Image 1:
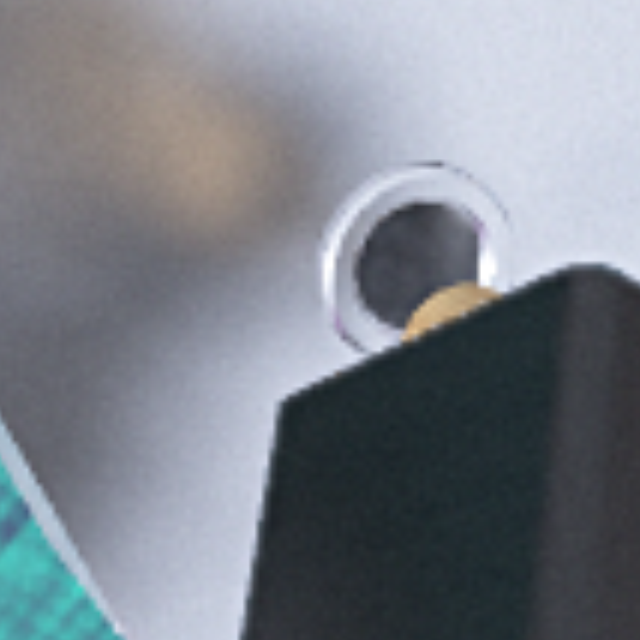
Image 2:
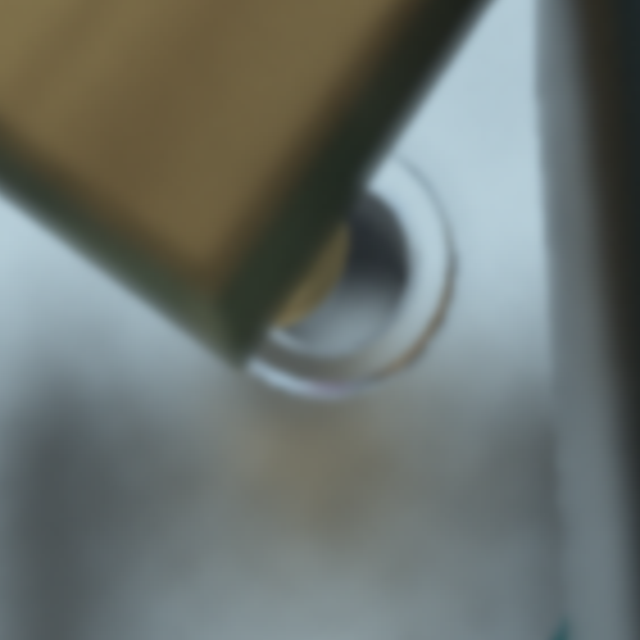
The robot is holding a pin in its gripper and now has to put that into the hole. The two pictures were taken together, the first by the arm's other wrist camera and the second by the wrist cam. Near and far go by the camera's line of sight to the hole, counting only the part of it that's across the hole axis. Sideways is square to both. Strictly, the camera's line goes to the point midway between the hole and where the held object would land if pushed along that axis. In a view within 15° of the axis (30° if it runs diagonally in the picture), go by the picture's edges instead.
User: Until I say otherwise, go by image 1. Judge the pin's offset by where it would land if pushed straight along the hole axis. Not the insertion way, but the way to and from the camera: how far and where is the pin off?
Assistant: 2.1 mm too close to the camera

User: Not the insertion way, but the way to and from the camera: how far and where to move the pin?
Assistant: 2.1 mm farther from the camera
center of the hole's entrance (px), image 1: (424, 269)
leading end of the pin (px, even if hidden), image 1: (456, 342)
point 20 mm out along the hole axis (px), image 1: (581, 387)
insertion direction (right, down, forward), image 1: [-0.54, -0.34, 0.77]
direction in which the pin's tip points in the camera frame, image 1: [-0.54, -0.34, 0.77]
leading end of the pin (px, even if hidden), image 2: (265, 246)
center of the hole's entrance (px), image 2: (329, 259)
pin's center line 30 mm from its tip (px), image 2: (208, 43)
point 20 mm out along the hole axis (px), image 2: (309, 151)
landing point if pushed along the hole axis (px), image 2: (280, 298)
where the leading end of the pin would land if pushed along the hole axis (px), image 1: (376, 280)

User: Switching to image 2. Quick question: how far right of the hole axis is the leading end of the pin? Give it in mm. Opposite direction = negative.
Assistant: -2.4

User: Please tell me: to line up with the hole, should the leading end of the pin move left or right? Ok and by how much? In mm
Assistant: right, 2.4 mm
